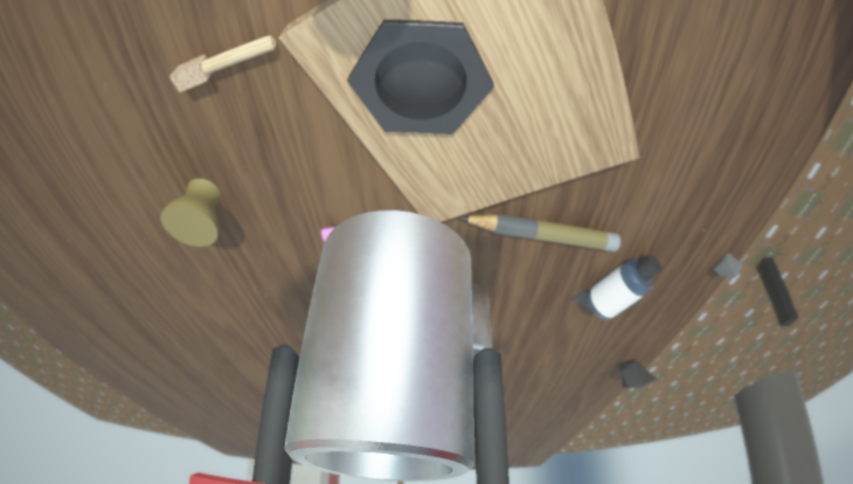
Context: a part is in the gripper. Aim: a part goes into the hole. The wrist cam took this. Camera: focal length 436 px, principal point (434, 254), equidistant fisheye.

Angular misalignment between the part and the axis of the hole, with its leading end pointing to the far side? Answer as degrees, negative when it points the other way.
1

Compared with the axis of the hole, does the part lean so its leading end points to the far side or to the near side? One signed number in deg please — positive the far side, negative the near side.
1

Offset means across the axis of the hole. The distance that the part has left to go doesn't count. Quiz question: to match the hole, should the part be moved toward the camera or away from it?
Away from it

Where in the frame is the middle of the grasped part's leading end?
(396, 262)

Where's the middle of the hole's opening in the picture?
(420, 82)

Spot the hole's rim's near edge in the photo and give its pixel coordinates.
(423, 41)

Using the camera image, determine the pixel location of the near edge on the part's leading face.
(397, 211)

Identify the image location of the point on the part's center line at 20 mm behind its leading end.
(388, 340)

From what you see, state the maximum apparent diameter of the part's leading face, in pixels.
148

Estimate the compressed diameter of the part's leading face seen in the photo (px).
90

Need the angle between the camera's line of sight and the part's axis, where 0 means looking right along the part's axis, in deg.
53

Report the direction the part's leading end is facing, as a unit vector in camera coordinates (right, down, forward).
[0.03, -0.79, 0.62]

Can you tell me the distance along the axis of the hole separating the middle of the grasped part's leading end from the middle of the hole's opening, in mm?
85.7

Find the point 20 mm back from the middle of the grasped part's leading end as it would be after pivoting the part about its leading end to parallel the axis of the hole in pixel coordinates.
(391, 341)

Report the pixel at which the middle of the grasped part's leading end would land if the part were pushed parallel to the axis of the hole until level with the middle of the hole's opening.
(410, 75)

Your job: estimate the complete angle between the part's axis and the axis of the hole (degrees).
2
